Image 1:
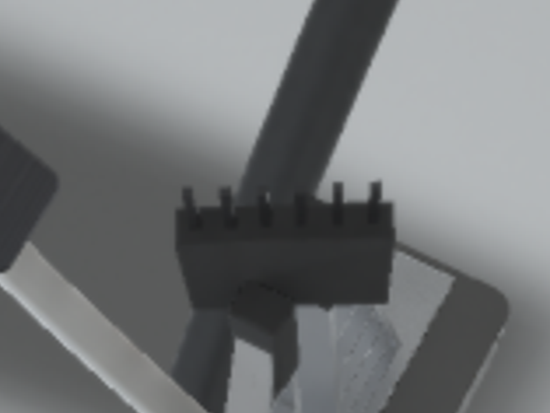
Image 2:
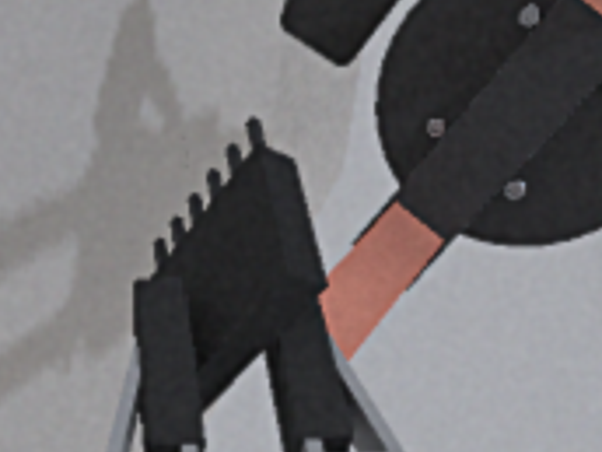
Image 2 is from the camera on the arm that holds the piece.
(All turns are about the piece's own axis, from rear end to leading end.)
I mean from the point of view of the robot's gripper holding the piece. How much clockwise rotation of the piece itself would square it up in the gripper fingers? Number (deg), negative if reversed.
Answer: -30.2

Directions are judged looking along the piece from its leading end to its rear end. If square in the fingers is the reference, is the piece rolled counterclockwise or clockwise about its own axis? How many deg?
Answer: counterclockwise, 30.2°
